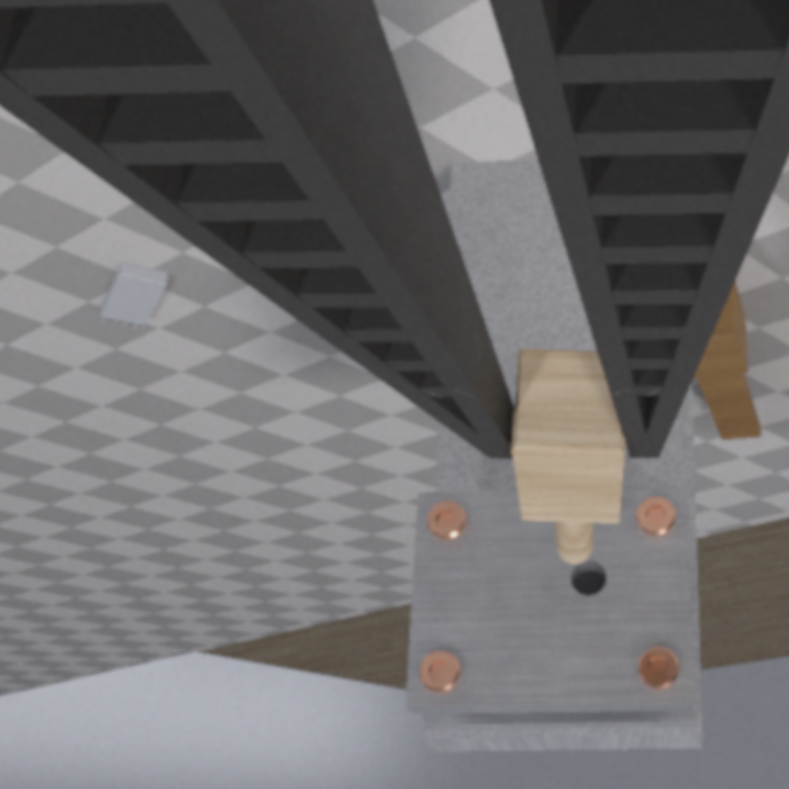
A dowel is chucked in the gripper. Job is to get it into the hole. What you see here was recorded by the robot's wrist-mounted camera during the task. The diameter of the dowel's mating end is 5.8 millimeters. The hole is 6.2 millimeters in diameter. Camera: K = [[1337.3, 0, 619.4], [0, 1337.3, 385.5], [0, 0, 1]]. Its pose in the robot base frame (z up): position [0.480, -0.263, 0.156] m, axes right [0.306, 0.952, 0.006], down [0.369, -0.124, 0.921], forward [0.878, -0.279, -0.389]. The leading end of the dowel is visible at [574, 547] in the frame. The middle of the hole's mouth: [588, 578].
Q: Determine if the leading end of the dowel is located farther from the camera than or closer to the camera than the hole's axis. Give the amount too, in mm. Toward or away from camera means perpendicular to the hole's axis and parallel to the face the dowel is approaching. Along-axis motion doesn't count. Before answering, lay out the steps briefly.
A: Tip at [574, 547], hole at [588, 578]
Gap along the axis ≈ 11.4 mm
Pushed straight in, it lands at [580, 566]
Its miss has a component of 13.7 px farther from the camera
Scale that way ≈ 5.77 px/mm
Offset = 13.7 / 5.77 = 2.4 mm
Answer: 2.4 mm farther

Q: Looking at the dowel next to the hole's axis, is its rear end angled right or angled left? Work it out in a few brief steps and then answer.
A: Tip at [574, 547]
50 mm back along its center line: [571, 436]
If it were straight, that would be at [543, 437]
The difference has a component of 26.9 px right
At about 7.93 px/mm, that's 26.9 / 7.93 = 3.4 mm
Its rear end leans asin(3.4 / 50) = 4° that way, so its tip points left
Answer: Right

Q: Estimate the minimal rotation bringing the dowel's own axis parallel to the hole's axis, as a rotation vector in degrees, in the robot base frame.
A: [0, 0, 4]

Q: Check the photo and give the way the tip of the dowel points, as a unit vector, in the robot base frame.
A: [0.94, -0.33, 0.00]

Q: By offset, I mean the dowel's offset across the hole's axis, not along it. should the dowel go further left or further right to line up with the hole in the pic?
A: further right

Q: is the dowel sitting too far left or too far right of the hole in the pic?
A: too far left
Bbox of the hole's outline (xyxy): [570, 560, 606, 595]
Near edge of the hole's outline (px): [593, 595]
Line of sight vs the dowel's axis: 16°
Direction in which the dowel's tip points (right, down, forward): [-0.02, 0.39, 0.92]
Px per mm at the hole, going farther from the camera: 5.8
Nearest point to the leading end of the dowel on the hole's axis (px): [583, 559]
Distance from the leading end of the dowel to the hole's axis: 2.5 mm
